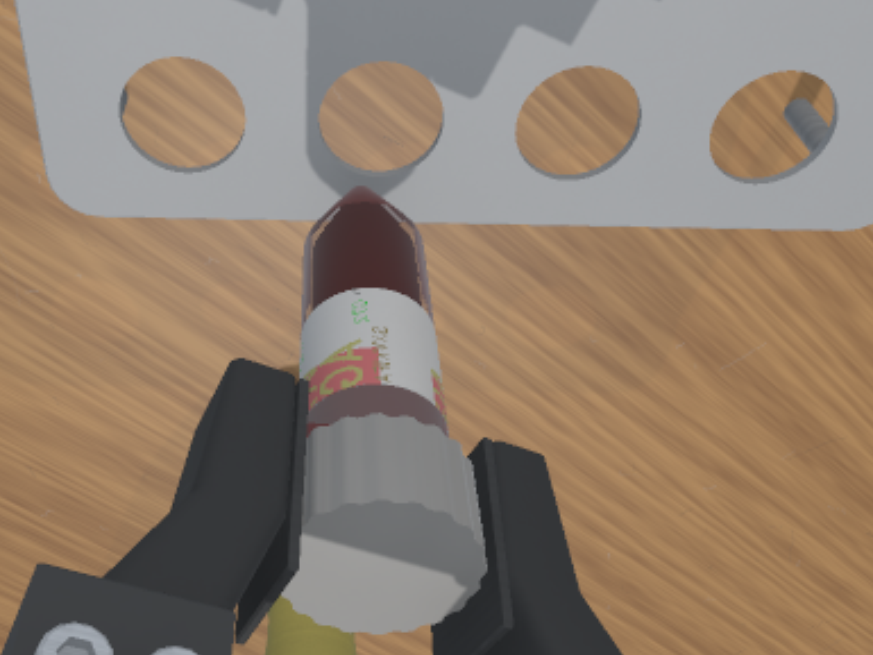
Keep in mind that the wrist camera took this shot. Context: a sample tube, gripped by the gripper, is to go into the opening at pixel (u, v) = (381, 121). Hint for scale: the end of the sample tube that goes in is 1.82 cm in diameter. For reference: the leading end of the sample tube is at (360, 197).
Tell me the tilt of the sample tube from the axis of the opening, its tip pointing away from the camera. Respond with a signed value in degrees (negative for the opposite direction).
0.0

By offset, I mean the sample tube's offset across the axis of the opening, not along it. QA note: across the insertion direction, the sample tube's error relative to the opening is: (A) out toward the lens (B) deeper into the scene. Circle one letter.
B

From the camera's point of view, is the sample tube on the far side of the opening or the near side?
The far side

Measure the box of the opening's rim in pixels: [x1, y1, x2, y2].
[319, 61, 443, 176]

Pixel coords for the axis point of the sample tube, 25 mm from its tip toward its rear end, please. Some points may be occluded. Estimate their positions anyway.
(365, 287)

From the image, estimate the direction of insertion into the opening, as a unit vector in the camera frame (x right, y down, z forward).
[-0.01, -0.65, 0.76]

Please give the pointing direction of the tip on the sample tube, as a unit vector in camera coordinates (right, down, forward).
[-0.01, -0.65, 0.76]

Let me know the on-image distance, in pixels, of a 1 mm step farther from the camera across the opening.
5.9

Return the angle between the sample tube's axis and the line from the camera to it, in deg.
31.0

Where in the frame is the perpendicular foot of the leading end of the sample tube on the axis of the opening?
(381, 121)

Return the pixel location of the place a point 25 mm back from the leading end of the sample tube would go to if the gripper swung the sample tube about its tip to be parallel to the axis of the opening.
(365, 287)

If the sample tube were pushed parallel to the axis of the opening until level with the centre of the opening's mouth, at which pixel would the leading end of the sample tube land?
(360, 197)
